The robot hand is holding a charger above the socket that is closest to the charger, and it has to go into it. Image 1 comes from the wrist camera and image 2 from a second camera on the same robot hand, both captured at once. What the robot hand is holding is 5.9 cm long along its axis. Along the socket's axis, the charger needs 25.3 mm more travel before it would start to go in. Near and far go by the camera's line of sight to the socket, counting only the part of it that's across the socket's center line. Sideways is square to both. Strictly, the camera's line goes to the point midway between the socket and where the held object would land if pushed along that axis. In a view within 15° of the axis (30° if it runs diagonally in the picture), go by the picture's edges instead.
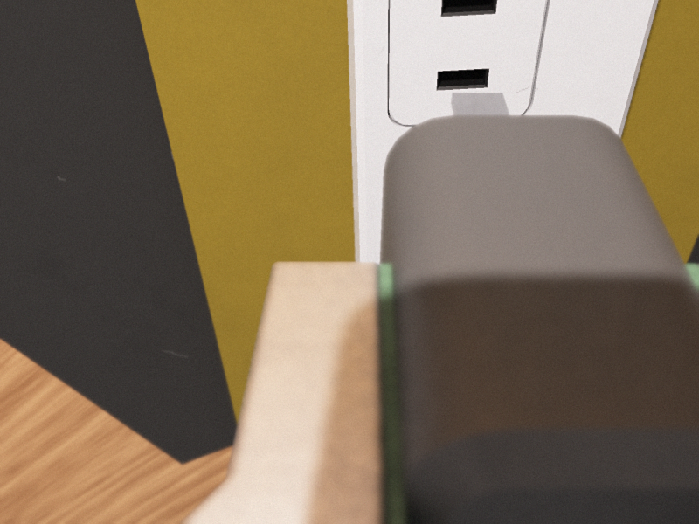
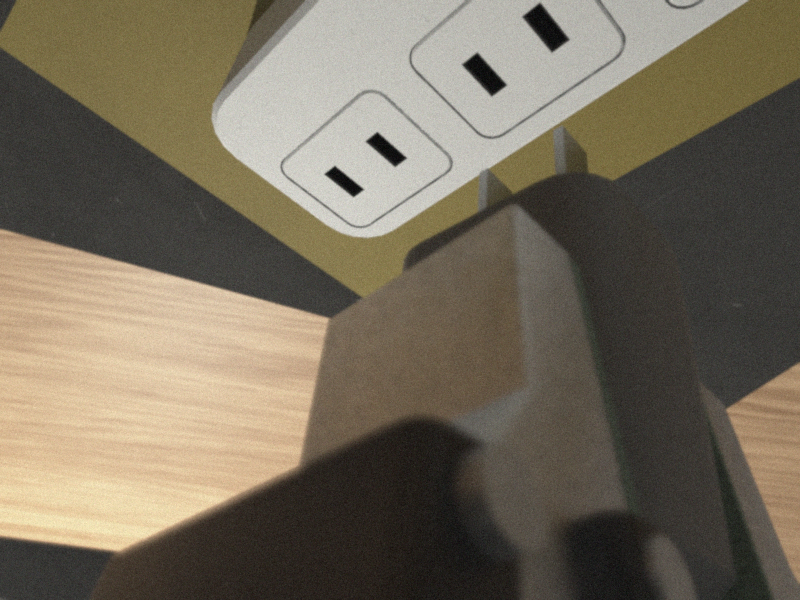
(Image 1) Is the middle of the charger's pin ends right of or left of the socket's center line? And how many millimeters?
3 mm left
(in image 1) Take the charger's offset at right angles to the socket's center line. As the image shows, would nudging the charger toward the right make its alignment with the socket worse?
No
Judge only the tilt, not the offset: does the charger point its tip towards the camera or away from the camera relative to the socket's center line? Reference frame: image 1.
away
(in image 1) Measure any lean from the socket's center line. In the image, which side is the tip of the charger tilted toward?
Right
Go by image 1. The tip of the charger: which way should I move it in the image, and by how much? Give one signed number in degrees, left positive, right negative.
2°
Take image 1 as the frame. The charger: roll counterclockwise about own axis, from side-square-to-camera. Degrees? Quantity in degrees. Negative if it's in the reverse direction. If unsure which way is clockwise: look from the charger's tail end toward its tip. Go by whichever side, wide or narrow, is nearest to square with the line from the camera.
-17
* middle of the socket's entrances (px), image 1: [465, 43]
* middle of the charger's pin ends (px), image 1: [470, 139]
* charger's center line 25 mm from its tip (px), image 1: [499, 267]
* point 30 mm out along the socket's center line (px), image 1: [505, 158]
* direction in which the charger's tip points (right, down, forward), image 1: [0.00, -0.67, 0.74]
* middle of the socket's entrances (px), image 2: [514, 52]
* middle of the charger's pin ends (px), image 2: [531, 161]
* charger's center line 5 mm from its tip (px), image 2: [532, 185]
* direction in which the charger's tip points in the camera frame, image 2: [0.10, -0.82, 0.57]
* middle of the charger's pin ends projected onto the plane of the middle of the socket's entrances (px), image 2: [527, 66]
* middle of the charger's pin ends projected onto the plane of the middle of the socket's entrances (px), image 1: [442, 45]
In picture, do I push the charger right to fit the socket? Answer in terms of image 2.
No
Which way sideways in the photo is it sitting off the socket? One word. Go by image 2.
right
